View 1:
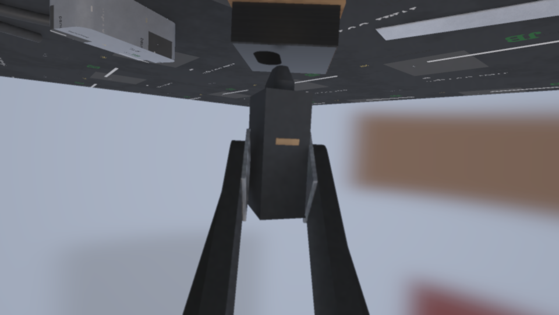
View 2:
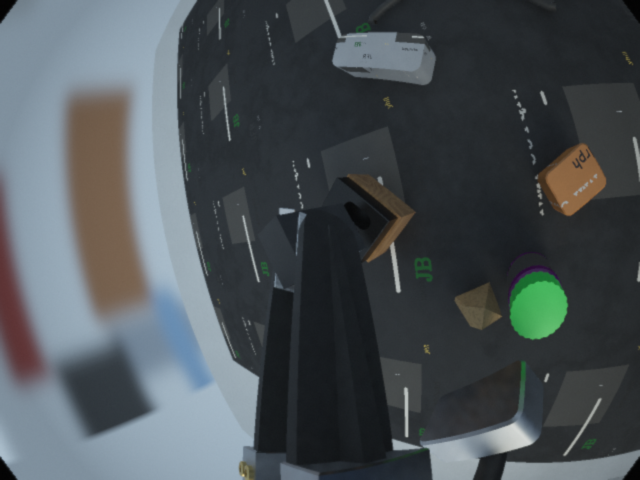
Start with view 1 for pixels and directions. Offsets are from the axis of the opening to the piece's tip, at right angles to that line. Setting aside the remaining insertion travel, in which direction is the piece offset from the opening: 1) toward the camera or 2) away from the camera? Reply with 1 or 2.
1

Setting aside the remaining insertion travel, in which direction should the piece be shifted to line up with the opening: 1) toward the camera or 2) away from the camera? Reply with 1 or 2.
2

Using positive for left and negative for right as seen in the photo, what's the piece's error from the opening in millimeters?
-4.5 mm

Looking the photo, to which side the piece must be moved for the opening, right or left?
Left

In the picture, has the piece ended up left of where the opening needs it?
No
